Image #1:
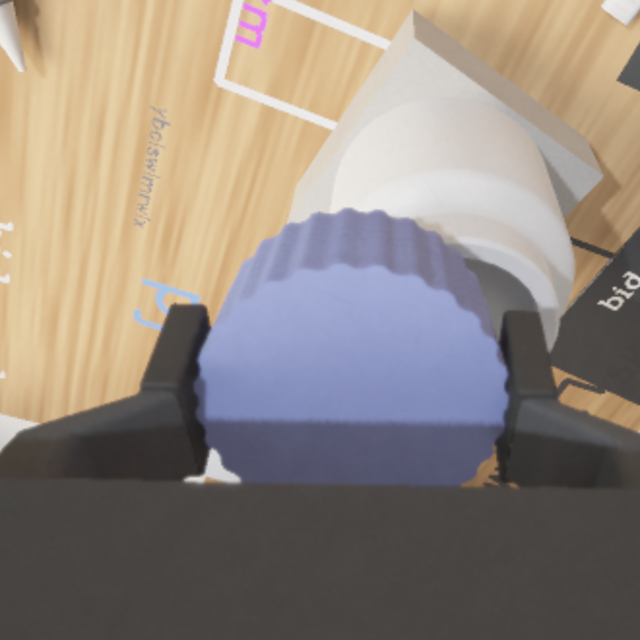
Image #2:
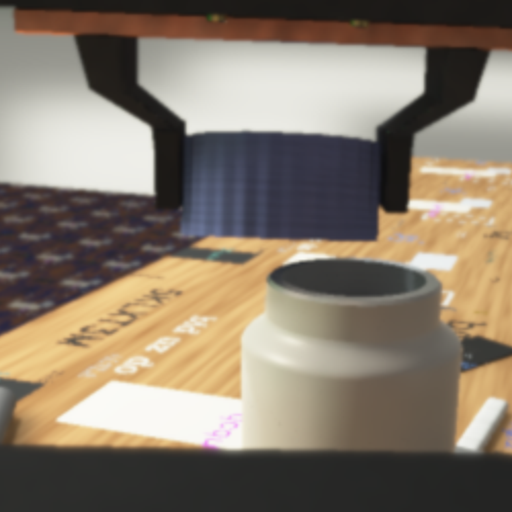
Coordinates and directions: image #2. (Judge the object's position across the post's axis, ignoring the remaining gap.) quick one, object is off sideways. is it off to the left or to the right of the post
to the left
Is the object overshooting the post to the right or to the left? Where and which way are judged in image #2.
left
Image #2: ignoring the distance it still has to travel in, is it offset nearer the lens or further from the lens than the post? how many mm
further from the lens, 5 mm
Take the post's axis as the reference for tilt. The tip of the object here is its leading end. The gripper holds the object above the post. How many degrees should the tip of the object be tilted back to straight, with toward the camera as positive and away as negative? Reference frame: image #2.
-11°
